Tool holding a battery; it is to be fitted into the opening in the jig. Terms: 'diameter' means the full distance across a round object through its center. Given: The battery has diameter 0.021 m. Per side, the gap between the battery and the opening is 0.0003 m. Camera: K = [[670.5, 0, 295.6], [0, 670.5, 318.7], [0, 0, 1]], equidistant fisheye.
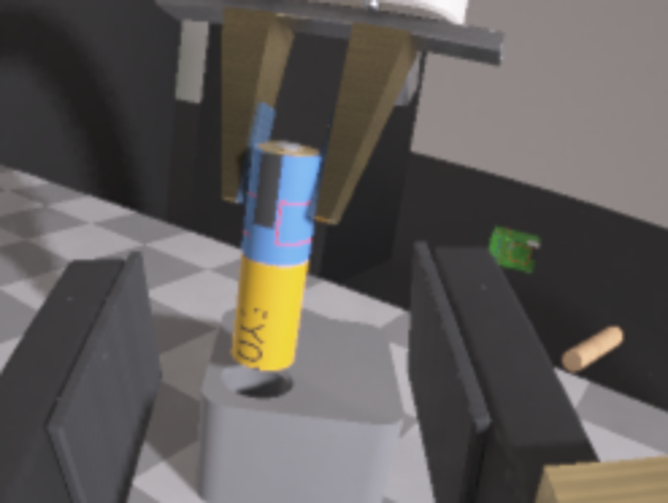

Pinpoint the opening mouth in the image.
[257, 379]
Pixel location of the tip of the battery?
[262, 355]
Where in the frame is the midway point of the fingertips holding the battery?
[279, 211]
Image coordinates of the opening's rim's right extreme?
[288, 382]
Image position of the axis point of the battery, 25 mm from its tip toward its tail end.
[270, 287]
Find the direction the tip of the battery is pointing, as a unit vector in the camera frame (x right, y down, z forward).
[-0.13, 0.90, 0.42]
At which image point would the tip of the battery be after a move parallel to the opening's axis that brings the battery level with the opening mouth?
[259, 378]
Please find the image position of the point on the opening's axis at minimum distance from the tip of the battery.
[259, 356]
